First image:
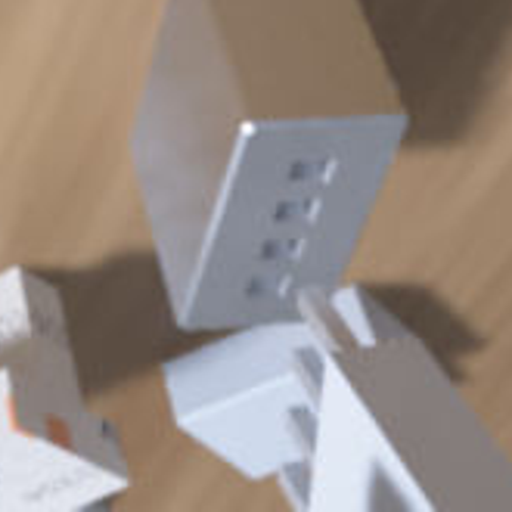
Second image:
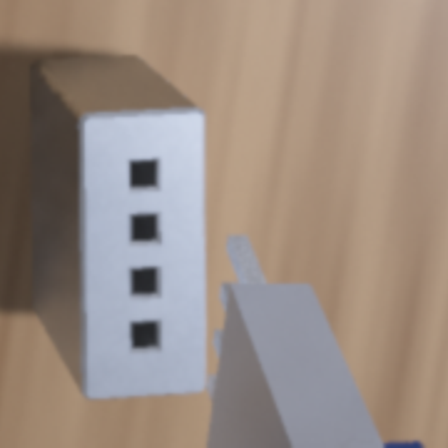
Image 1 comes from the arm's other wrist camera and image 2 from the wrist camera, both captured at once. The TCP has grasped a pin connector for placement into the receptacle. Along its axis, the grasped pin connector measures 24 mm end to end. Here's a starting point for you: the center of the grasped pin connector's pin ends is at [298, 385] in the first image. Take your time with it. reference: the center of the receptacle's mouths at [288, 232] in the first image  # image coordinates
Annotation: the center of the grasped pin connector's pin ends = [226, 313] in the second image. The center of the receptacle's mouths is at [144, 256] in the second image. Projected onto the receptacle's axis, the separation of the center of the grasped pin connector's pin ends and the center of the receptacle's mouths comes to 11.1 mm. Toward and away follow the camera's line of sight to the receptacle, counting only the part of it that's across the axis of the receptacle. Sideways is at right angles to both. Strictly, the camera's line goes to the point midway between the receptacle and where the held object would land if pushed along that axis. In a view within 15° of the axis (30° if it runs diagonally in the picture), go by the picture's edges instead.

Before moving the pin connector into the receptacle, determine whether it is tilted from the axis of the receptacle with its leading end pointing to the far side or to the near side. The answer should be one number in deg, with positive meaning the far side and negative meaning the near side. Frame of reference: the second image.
-10
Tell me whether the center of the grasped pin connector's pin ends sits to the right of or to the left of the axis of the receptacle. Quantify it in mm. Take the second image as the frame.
Right, 2 mm
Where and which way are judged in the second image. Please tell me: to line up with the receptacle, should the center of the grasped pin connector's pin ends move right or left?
Left
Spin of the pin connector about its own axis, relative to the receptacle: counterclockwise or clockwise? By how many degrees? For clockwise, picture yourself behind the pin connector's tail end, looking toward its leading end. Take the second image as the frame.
0°
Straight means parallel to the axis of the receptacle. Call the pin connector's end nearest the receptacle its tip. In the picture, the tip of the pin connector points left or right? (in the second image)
right
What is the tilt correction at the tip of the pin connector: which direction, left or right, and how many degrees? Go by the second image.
Left, 17°
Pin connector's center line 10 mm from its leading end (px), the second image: [263, 414]
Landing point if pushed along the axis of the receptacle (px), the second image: [174, 253]
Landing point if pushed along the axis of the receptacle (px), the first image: [250, 235]
